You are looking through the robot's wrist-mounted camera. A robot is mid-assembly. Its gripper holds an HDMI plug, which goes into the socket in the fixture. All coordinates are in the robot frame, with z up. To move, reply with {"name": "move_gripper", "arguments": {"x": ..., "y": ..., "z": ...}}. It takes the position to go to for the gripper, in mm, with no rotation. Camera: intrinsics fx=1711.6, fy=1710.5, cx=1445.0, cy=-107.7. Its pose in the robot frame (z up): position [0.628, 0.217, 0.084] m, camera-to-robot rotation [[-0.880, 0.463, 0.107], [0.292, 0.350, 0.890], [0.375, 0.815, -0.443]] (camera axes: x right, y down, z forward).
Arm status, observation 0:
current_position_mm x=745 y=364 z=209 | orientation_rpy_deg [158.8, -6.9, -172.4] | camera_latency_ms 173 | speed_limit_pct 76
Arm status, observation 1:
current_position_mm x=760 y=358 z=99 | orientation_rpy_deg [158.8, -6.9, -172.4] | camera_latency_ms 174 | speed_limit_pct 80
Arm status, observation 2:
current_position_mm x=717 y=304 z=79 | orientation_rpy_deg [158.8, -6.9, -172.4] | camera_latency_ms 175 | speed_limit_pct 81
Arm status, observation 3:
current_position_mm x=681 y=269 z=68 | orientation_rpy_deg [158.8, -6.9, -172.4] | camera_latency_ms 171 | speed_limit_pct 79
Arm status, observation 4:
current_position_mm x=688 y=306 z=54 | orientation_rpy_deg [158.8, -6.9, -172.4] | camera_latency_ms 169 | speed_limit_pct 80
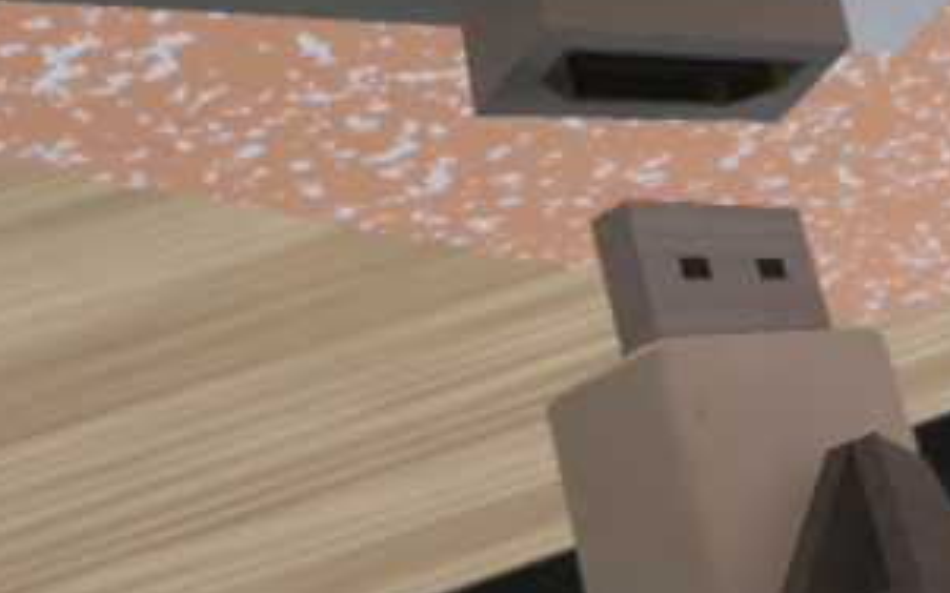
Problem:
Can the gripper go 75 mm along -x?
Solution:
{"name": "move_gripper", "arguments": {"x": 613, "y": 306, "z": 54}}
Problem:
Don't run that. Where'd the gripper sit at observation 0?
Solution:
x=745 y=364 z=209
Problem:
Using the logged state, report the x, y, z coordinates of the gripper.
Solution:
x=688 y=306 z=54
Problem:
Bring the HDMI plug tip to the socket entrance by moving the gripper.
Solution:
{"name": "move_gripper", "arguments": {"x": 688, "y": 307, "z": 44}}
